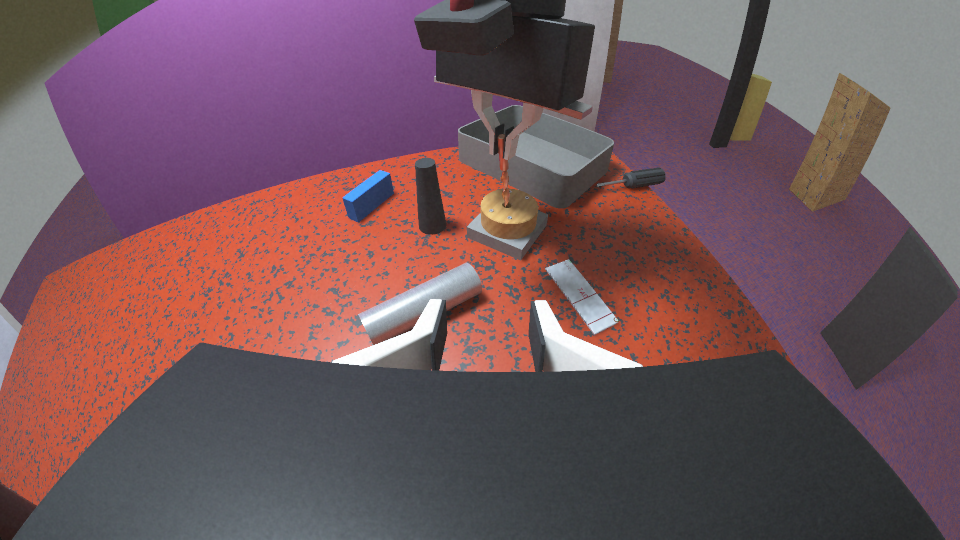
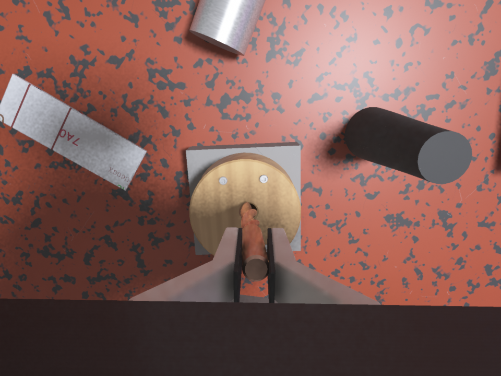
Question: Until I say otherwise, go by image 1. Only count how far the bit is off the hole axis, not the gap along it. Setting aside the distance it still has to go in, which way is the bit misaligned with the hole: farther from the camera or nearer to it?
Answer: Nearer

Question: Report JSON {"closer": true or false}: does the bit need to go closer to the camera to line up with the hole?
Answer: {"closer": false}

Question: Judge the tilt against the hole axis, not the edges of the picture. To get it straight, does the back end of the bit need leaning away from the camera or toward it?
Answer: Away from the camera

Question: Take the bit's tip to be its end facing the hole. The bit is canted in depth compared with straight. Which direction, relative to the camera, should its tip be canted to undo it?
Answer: Toward the camera

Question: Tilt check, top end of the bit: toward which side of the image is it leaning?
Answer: Left

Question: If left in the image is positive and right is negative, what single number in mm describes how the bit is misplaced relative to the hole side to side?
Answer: +0.9 mm

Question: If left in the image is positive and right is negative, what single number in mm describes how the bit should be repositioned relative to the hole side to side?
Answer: -0.9 mm
